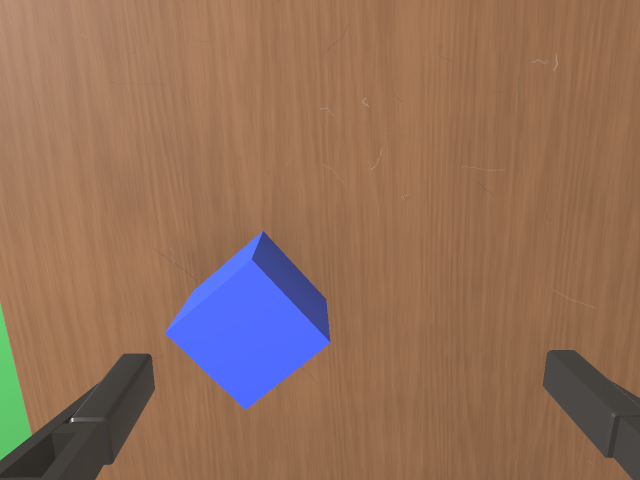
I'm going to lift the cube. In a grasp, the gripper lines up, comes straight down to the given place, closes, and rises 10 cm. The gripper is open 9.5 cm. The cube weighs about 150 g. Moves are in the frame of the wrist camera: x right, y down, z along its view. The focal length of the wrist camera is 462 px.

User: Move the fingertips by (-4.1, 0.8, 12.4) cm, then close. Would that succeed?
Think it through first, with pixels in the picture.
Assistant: Open fingertips: (161, 318) and (347, 317)
Their height above the table: 3.4 cm
Way in: clear.
The fingers overlap it by 2.1 cm from their tips.
Width at the pads: 7.6 cm
Once gripped, the pads press on it head-on.
Weight: about 150 g
Center of mass: (254, 314), 0.2 cm horizontally from the middle of where it's gripped
The pads can hold that.
Answer: Yes

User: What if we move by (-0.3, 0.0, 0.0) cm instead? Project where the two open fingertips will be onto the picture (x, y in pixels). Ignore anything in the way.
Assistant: (142, 372) and (532, 368)

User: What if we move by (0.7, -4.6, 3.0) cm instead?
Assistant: (212, 195) and (520, 195)
